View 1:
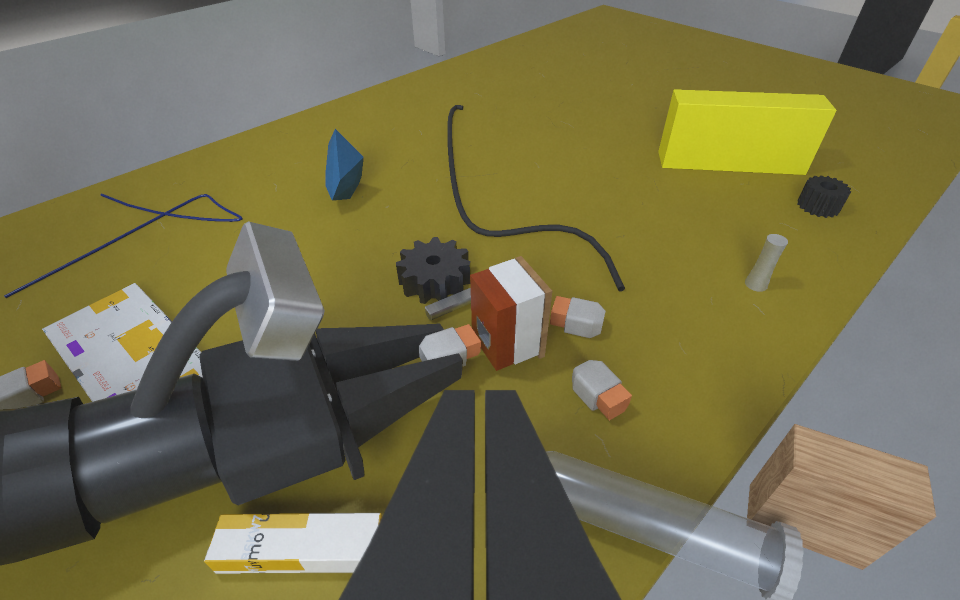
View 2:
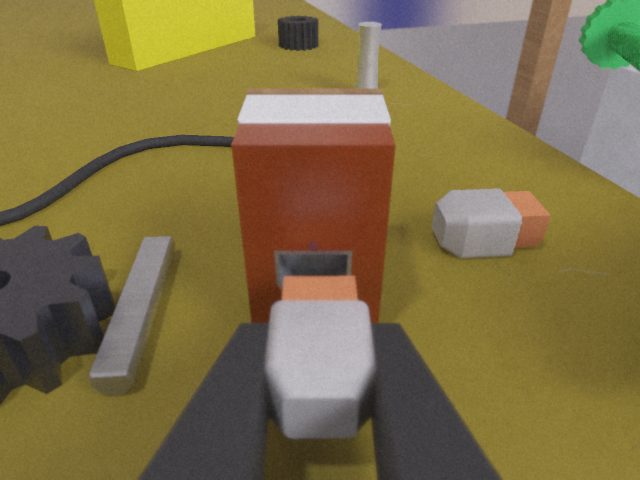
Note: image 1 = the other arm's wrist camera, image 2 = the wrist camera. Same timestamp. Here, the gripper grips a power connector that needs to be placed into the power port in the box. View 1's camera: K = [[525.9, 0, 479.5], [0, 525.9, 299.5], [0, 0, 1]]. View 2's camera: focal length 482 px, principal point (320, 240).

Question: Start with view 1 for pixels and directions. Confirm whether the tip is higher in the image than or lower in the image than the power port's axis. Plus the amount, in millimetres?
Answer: 2 mm lower
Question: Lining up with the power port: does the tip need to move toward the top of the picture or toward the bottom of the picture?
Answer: up
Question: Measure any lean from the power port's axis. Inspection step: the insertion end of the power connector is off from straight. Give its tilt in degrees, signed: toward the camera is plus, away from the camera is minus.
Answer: -3°
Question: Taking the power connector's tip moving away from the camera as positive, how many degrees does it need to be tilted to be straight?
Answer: -3°
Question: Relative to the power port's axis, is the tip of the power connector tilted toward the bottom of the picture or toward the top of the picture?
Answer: down
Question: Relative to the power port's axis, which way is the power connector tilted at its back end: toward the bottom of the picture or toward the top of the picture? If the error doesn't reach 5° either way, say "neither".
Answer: neither
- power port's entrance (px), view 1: (483, 333)
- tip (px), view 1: (474, 340)
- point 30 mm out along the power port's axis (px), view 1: (439, 350)
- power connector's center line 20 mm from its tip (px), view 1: (445, 350)
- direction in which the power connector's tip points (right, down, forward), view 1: [0.89, -0.28, 0.36]
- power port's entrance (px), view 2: (313, 277)
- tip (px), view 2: (319, 300)
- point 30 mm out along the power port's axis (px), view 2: (311, 371)
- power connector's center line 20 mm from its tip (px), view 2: (319, 359)
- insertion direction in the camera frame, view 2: [0.00, -0.57, 0.82]
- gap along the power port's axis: 7 mm
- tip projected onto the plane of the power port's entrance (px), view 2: (319, 282)
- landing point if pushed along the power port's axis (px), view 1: (484, 337)
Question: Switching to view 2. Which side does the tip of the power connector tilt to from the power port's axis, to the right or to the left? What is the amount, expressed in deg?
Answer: 0°
